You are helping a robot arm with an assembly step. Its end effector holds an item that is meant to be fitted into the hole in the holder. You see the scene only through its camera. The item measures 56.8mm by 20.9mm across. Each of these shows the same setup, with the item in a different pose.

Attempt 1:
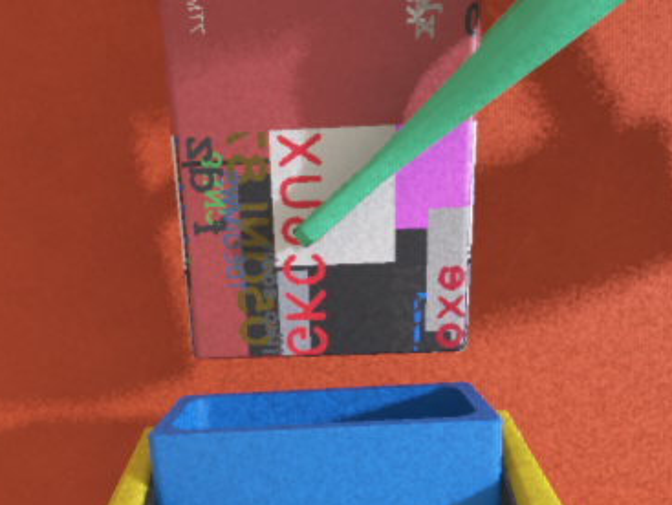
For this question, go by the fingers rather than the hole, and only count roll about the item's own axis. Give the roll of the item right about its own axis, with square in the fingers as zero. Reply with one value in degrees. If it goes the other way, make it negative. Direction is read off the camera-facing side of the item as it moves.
0.0
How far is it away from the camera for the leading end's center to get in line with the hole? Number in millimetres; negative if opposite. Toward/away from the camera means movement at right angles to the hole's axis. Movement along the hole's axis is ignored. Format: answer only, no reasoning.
-4.3
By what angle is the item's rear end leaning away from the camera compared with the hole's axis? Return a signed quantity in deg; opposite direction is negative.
-3.0
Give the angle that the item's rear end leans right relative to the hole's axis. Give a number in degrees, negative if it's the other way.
1.2
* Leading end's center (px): (328, 345)

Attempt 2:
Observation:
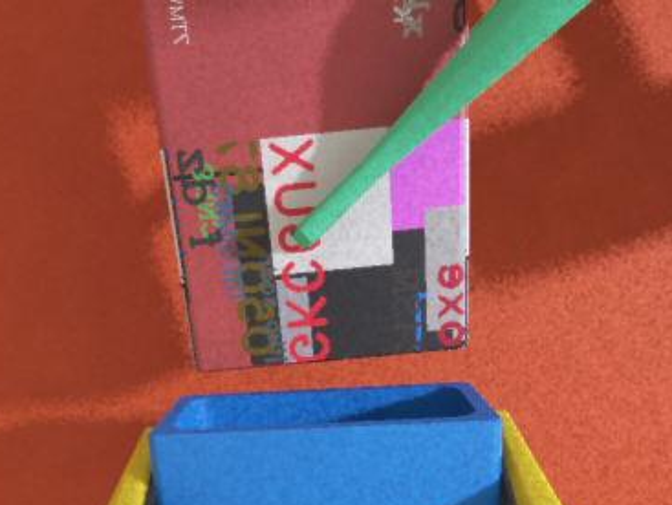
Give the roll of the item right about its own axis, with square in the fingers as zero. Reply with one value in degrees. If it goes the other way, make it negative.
-0.3
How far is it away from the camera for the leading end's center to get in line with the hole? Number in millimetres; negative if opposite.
-3.8
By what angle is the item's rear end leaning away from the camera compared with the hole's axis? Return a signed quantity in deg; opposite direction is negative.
-5.2
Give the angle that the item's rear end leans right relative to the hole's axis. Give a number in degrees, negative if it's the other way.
-1.7
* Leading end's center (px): (328, 348)
